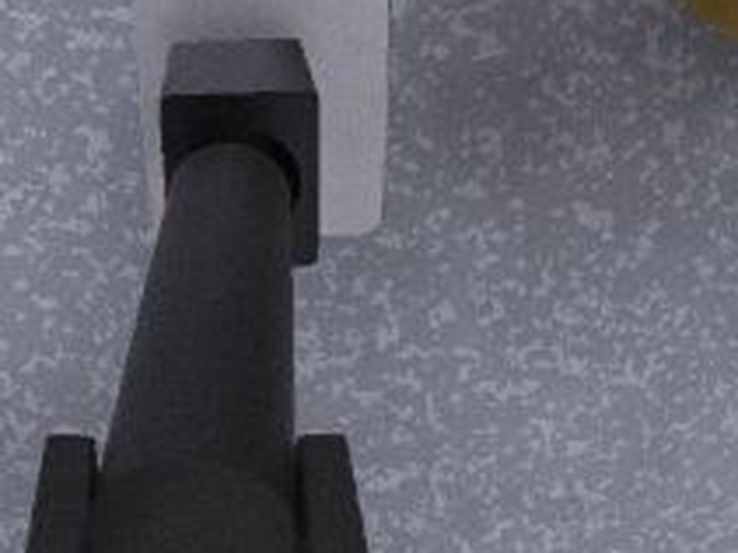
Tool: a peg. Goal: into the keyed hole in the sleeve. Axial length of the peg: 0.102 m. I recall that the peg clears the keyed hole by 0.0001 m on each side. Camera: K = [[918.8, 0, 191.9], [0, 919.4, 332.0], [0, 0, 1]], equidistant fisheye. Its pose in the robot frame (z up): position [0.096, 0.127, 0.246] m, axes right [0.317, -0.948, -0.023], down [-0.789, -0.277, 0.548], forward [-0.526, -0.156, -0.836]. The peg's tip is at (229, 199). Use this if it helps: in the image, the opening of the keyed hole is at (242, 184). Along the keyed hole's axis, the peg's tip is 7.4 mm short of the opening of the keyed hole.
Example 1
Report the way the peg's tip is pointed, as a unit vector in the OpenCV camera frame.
[0.08, -0.54, 0.83]
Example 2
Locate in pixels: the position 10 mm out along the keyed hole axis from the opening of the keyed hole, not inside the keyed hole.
(243, 203)
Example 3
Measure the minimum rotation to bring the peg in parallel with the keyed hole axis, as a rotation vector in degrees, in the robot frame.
[3, 1, 0]
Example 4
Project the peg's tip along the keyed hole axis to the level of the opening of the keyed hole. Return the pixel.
(229, 185)
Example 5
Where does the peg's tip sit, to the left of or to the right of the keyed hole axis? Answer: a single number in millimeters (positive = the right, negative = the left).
-3.0
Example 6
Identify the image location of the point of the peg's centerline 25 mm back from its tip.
(223, 252)
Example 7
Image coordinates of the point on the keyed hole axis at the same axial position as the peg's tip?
(243, 198)
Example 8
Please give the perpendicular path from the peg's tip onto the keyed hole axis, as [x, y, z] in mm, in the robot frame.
[1.2, -2.7, 0.0]
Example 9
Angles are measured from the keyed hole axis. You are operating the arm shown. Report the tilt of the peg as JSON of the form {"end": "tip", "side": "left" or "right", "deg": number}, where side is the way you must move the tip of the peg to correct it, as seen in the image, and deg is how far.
{"end": "tip", "side": "left", "deg": 3}
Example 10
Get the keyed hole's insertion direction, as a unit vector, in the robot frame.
[0.00, 0.00, -1.00]
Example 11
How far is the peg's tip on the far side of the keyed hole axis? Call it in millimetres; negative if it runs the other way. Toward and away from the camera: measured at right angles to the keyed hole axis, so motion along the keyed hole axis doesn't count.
0.1
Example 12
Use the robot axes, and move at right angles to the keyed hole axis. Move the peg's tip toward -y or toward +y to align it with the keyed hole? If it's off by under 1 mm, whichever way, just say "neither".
-y
